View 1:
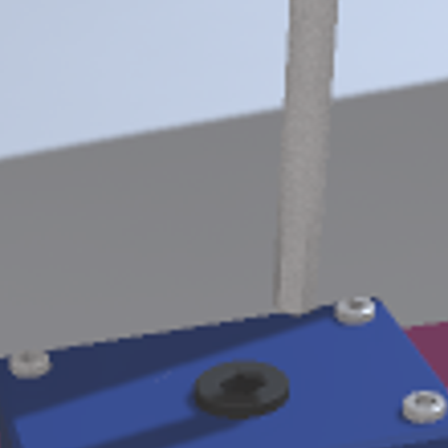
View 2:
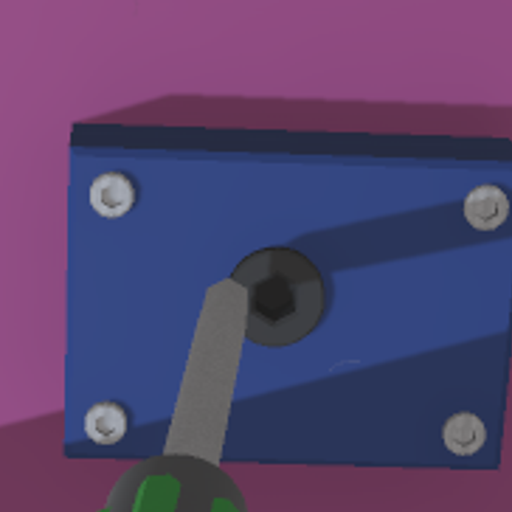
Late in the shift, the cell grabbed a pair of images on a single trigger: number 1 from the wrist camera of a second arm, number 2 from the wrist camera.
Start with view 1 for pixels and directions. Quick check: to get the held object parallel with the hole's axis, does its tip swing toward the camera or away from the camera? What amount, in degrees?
away, 5°

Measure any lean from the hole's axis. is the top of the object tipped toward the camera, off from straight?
no
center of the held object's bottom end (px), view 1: (293, 308)
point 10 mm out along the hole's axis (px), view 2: (281, 319)
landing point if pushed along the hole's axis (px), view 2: (224, 279)
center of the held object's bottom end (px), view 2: (227, 299)
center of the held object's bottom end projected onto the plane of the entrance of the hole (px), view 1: (295, 381)
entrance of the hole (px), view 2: (276, 299)

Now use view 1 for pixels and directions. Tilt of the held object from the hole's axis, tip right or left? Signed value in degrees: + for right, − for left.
-5
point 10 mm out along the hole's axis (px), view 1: (238, 311)
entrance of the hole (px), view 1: (241, 381)
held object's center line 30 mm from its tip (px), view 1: (309, 66)

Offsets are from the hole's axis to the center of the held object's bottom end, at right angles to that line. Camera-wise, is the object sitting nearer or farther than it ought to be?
nearer

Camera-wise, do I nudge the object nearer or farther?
farther

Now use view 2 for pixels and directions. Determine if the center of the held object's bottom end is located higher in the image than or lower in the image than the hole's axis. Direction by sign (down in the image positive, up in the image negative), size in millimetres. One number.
-2.7

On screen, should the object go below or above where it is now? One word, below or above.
below
